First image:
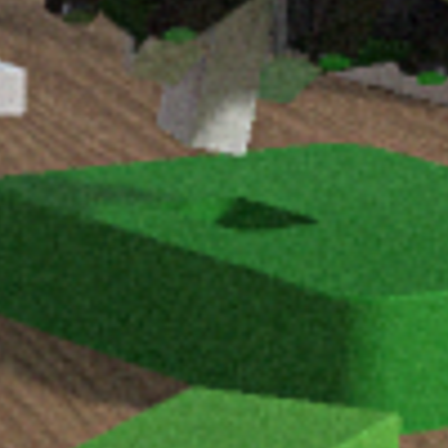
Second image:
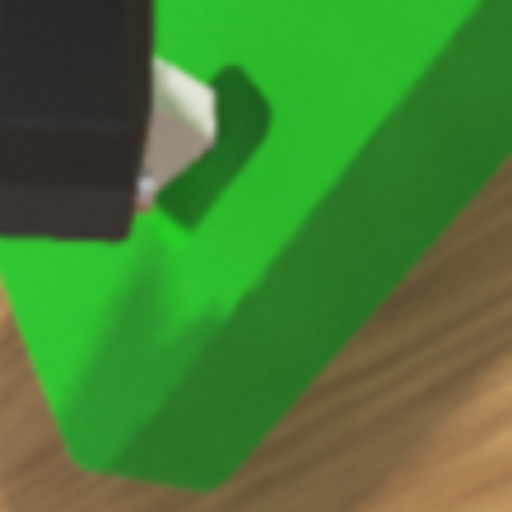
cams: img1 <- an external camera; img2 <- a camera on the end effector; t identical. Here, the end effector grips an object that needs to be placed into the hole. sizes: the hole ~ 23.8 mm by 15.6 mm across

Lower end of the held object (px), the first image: [199, 140]
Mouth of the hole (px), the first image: [238, 213]
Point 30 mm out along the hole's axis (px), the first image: [244, 11]
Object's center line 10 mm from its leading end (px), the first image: [213, 73]
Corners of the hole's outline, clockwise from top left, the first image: [149, 204], [235, 194], [329, 222], [242, 232]
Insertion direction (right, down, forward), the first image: [-0.03, 0.97, 0.24]
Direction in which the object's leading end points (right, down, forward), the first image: [-0.21, 0.96, 0.19]
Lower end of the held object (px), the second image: [165, 156]
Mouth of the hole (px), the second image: [201, 156]
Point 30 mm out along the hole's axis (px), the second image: [9, 83]
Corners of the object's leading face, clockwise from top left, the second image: [120, 168], [212, 89], [216, 143], [120, 221]
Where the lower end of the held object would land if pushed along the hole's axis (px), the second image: [239, 184]
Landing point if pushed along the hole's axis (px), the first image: [197, 221]

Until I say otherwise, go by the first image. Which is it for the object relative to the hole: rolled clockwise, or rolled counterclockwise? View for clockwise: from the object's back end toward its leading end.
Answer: Clockwise

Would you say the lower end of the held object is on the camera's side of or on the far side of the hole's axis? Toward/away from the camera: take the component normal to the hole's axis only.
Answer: Camera's side

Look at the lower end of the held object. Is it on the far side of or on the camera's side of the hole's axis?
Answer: Camera's side

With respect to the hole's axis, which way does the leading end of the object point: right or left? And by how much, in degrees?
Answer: 10 degrees left

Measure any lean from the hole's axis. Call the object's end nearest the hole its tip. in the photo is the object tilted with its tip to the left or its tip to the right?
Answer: left

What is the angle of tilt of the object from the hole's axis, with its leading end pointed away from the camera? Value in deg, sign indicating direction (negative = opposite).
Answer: -2

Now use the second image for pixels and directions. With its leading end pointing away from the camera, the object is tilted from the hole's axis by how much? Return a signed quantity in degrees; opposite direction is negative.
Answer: -7
